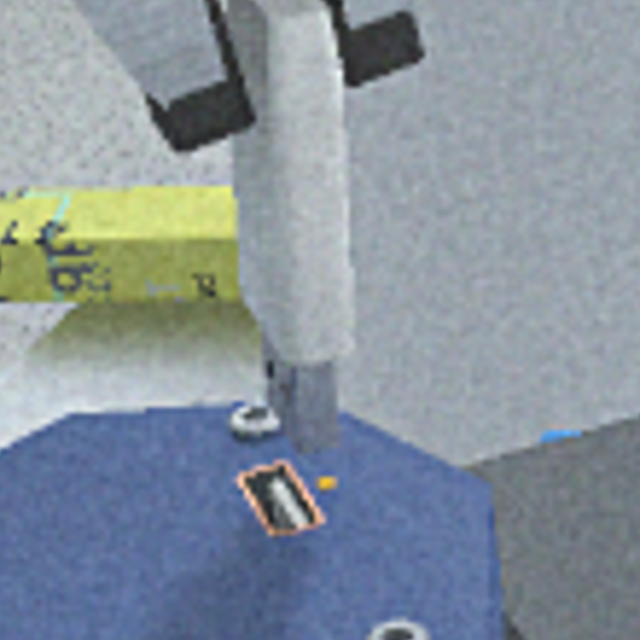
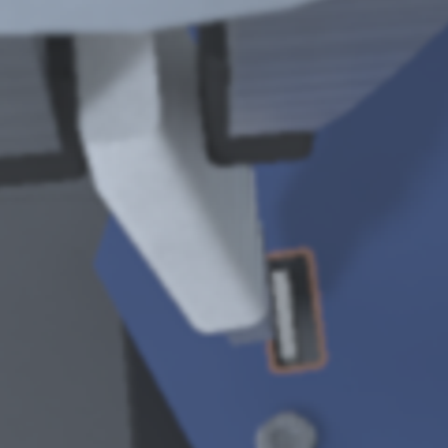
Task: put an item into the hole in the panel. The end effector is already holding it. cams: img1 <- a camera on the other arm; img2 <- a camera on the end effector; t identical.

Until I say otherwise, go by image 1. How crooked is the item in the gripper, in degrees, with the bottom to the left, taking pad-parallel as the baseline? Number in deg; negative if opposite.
13
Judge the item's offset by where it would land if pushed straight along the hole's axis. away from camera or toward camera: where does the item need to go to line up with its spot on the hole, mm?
toward camera, 1 mm
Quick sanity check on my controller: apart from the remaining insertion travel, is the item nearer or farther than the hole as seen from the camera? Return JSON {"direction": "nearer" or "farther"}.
{"direction": "farther"}
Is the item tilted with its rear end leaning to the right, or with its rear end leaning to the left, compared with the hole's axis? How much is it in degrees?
5° right
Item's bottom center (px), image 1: (301, 424)
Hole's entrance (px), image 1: (279, 499)
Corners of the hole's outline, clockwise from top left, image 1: (241, 477), (283, 464), (319, 521), (275, 534)
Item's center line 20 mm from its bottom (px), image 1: (292, 255)
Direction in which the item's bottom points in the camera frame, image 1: [0.01, 0.85, 0.52]
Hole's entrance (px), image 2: (291, 310)
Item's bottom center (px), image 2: (248, 287)
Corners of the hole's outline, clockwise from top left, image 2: (262, 259), (307, 253), (321, 362), (275, 369)
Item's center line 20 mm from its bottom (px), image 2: (203, 209)
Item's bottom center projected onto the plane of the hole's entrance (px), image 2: (258, 314)
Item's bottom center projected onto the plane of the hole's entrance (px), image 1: (311, 490)
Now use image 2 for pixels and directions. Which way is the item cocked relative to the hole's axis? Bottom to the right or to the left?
Right
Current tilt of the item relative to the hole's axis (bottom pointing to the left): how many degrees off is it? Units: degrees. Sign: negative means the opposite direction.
-4
